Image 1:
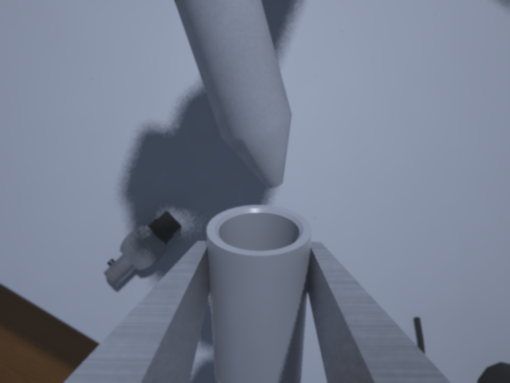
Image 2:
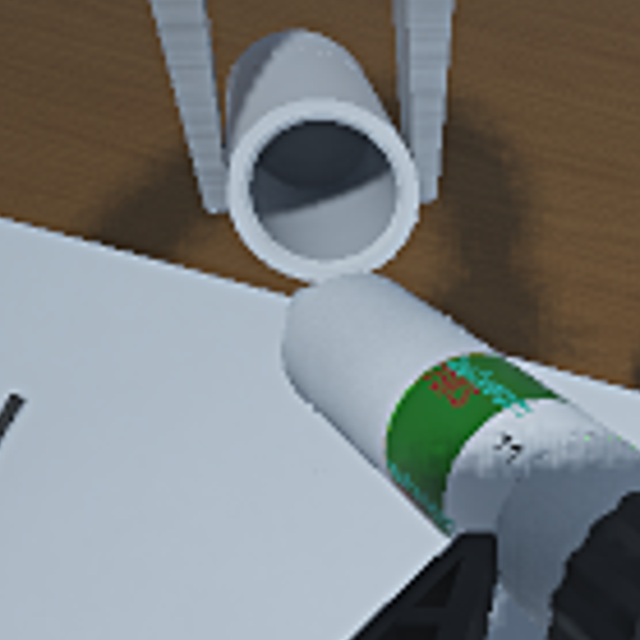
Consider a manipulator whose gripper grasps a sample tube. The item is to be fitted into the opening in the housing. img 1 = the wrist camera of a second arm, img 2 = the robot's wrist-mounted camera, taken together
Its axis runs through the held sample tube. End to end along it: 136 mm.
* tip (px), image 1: (274, 184)
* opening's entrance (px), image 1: (259, 227)
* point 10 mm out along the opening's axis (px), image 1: (259, 200)
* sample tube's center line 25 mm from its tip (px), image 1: (255, 121)
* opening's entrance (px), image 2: (325, 193)
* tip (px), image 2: (306, 304)
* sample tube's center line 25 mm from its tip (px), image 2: (357, 346)
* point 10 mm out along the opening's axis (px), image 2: (329, 206)
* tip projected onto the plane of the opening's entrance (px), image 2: (304, 291)
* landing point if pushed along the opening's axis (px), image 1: (274, 203)
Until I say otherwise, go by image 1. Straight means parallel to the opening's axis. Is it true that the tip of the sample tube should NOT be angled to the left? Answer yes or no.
no
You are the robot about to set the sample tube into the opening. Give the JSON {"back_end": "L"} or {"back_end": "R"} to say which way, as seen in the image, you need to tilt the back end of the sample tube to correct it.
{"back_end": "R"}
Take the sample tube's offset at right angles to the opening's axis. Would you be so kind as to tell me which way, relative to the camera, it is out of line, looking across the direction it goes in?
Away from the camera
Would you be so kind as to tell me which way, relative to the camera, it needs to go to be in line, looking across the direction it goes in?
Toward the camera
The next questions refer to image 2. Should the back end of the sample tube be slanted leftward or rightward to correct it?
It should be slanted leftward.
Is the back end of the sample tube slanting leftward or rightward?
It slants rightward.
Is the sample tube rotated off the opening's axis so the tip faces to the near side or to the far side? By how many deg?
3° to the near side
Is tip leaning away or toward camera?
toward
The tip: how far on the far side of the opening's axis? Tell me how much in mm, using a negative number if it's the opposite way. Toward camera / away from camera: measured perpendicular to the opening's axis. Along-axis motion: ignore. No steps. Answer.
+18.5
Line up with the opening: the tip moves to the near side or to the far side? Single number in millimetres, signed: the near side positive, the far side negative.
+18.5
